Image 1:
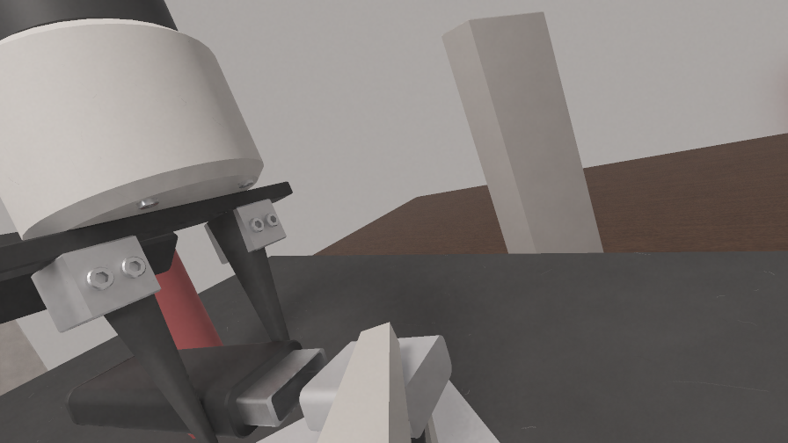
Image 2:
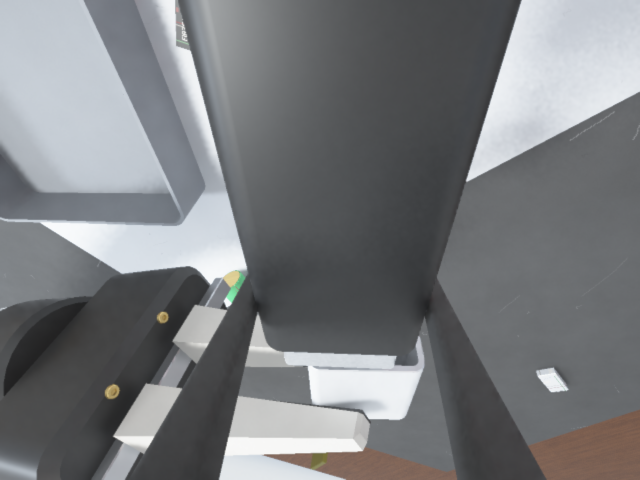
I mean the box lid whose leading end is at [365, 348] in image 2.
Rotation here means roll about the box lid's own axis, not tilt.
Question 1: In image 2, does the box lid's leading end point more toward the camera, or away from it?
toward

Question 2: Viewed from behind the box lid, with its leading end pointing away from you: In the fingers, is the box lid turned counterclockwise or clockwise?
clockwise

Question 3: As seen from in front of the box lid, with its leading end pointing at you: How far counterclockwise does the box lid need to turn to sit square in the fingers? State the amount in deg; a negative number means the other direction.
-13

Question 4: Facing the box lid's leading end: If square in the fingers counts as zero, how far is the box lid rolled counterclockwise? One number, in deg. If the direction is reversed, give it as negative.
13

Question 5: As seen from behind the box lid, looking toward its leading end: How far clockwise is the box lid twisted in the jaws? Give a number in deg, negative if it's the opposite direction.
13
